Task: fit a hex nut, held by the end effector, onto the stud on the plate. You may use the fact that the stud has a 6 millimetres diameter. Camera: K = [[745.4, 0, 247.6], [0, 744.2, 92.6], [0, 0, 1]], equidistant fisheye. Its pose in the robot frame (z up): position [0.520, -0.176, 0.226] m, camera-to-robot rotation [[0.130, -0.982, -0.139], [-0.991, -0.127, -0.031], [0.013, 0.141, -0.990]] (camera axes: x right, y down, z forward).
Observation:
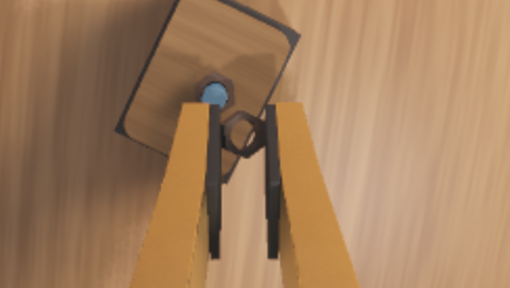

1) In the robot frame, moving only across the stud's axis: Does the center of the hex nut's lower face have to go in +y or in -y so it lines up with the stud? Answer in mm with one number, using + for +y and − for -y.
6.9
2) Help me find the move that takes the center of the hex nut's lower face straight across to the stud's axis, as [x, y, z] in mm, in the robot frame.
[6.4, 6.9, 0.0]
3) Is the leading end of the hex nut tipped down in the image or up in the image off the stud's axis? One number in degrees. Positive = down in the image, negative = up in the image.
8
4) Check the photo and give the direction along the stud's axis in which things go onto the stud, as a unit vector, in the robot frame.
[0.00, 0.00, -1.00]
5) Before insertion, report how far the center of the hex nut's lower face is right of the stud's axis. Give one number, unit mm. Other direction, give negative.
6.0
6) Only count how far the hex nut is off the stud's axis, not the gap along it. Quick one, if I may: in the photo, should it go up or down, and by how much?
Up, 7.3 mm
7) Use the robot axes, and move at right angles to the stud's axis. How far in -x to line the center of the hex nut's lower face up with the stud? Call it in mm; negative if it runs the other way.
-6.4
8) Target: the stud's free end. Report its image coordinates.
(214, 98)
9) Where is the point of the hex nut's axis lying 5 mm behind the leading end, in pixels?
(245, 135)
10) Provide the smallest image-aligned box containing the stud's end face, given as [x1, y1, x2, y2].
[202, 86, 226, 110]
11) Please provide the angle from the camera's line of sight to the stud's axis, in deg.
9
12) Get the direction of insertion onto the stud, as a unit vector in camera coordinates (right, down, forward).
[-0.01, -0.14, 0.99]
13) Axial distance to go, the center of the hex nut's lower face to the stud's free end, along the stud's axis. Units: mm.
Unclear when looking along the axis: about 0 to 15 mm. A look from the side would settle it.
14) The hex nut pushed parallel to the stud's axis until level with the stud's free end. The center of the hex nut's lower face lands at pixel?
(239, 128)
